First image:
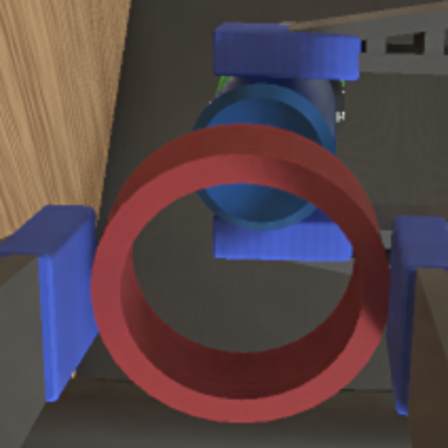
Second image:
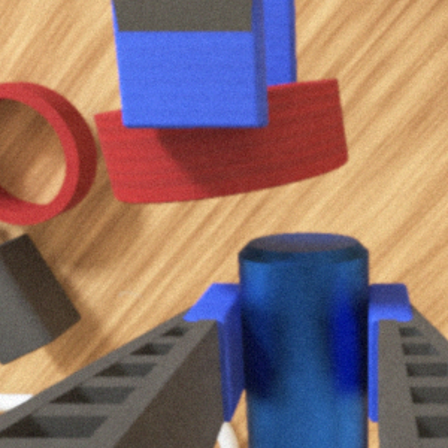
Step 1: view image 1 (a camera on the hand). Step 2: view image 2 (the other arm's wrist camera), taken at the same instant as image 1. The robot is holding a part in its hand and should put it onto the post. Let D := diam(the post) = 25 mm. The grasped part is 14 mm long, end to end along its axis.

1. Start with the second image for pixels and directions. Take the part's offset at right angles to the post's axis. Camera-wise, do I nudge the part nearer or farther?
nearer
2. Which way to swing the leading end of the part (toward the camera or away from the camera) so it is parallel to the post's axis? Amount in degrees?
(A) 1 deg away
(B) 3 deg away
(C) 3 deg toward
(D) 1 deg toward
C
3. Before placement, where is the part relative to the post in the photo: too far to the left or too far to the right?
It's too far to the left.
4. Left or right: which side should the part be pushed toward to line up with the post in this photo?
right
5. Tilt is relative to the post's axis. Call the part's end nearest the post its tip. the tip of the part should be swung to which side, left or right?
left
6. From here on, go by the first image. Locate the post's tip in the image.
(260, 161)
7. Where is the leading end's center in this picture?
(243, 255)
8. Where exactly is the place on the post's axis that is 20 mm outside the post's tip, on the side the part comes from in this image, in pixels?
(251, 187)
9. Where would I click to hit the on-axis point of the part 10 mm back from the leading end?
(242, 283)
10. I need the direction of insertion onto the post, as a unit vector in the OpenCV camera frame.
[0.03, -0.30, 0.95]
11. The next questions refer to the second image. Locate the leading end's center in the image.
(234, 176)
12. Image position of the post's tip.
(303, 241)
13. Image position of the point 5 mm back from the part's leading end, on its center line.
(228, 149)
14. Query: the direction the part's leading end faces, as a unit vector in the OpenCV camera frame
[0.13, 0.92, 0.36]
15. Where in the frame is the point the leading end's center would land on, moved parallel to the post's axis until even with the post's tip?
(237, 239)
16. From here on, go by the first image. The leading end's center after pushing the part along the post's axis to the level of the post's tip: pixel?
(249, 235)
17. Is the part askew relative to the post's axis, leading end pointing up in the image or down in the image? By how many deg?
8 deg up
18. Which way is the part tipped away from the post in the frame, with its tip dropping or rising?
rising
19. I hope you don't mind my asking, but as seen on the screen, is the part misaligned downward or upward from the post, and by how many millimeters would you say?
Downward, 12.8 mm
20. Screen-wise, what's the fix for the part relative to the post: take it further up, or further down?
Take it further up on the screen.
